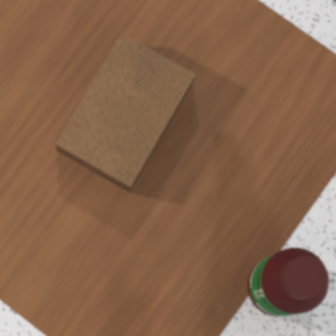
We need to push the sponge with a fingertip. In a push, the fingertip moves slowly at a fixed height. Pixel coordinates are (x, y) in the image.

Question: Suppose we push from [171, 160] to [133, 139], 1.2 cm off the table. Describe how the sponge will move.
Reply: It slides, and turns clockwise by about 10° (seen from above).
